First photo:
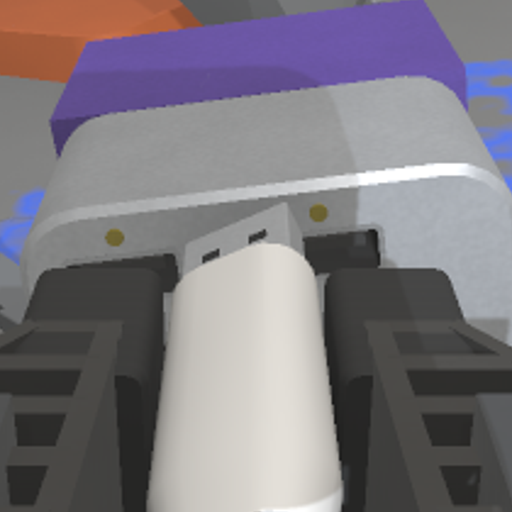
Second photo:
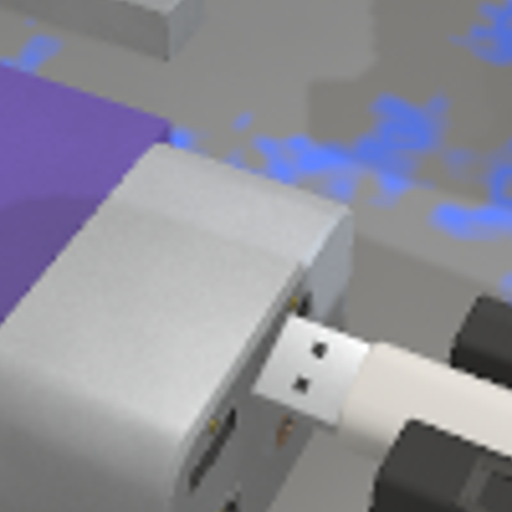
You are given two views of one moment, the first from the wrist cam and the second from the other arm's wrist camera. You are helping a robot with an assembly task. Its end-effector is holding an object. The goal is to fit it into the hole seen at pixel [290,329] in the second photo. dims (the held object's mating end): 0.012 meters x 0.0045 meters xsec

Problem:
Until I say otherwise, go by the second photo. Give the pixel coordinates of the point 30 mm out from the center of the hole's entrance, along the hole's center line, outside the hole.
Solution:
[499, 409]
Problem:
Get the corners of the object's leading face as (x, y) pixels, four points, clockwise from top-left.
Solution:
[290, 312], [294, 326], [255, 403], [250, 391]
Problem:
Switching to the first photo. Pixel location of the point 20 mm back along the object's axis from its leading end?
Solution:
[243, 337]
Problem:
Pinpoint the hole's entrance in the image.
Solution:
[323, 254]
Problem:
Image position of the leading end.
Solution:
[243, 238]
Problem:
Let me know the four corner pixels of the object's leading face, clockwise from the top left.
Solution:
[184, 243], [285, 200], [303, 234], [203, 276]
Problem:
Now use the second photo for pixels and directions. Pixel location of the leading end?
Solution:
[272, 358]
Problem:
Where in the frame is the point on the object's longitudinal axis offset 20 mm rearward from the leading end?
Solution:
[415, 414]
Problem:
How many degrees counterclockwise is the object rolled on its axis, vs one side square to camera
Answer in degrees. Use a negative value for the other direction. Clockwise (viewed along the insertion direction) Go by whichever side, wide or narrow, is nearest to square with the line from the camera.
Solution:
-18
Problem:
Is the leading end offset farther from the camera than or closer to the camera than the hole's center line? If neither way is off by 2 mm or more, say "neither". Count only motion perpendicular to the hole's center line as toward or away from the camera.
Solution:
closer
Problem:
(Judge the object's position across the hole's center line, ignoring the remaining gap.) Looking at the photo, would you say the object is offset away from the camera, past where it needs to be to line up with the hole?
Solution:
No
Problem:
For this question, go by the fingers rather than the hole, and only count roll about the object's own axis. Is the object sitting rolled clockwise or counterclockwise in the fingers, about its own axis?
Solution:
counterclockwise
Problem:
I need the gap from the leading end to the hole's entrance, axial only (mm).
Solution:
1.4
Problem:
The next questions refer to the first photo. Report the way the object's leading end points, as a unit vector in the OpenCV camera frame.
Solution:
[0.00, -0.43, 0.90]
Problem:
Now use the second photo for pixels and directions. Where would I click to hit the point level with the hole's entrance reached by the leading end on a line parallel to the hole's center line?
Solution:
[263, 354]
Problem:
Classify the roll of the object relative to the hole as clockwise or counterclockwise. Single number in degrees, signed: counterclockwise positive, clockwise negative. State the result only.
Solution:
18
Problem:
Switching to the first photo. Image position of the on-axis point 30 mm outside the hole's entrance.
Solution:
[347, 418]
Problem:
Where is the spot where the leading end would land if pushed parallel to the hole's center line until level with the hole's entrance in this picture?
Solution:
[243, 233]
